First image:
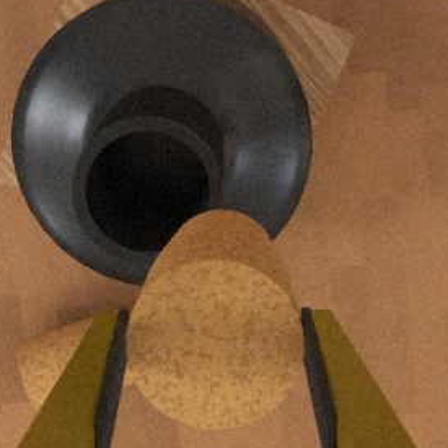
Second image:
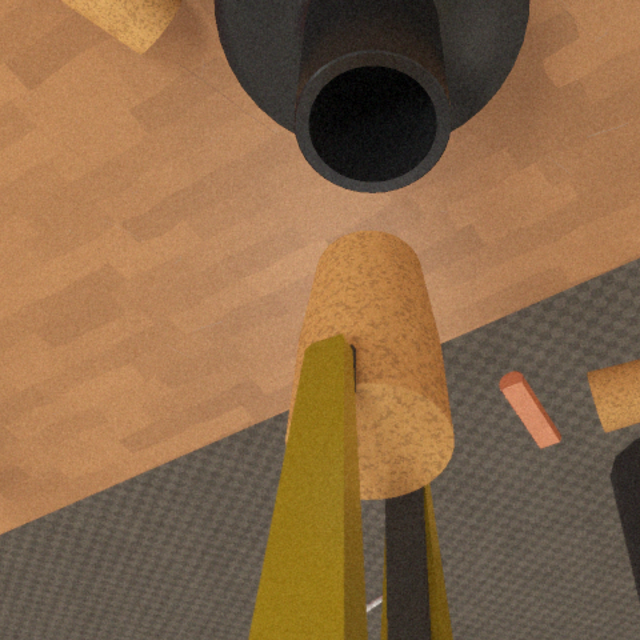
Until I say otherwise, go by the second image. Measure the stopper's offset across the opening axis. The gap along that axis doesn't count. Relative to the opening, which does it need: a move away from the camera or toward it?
toward
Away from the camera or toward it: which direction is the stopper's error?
Away from the camera.
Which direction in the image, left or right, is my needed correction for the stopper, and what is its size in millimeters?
Right, 0.9 mm
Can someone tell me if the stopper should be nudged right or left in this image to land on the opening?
It should be nudged right.
